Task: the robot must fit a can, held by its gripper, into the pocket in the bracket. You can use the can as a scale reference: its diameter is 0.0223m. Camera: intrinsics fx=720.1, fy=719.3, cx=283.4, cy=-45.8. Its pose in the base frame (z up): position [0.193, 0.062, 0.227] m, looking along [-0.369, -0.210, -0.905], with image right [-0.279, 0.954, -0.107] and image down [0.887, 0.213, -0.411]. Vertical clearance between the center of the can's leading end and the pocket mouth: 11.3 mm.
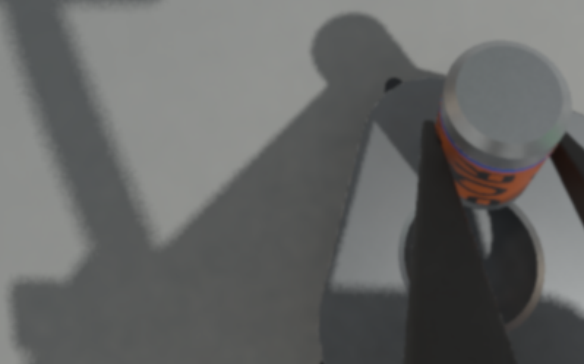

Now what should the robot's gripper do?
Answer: Swing the can's back end 7 degrees down in the image, pivoting on its leading end. Move the can 20.1 mm down in the image. Then guide it straight in.

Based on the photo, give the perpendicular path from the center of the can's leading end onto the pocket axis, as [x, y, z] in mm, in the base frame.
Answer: [20.1, 3.1, 0.0]

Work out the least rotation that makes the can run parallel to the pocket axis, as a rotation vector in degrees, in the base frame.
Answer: [-2, 7, 0]

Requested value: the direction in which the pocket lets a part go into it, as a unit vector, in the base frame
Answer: [0.00, 0.00, -1.00]

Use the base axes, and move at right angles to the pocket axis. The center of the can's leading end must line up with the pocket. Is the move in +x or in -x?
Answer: +x

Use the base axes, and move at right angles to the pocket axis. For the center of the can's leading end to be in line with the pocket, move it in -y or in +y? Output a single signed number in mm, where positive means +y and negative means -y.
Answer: 3.1

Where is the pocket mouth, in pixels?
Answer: (470, 258)

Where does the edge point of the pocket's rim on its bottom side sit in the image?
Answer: (477, 331)

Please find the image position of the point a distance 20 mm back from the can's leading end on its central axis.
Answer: (490, 135)

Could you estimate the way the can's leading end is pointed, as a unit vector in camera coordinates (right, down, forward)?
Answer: [0.11, 0.52, 0.85]

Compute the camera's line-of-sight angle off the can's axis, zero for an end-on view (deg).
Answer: 17

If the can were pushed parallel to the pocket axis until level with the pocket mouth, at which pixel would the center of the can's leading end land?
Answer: (472, 168)
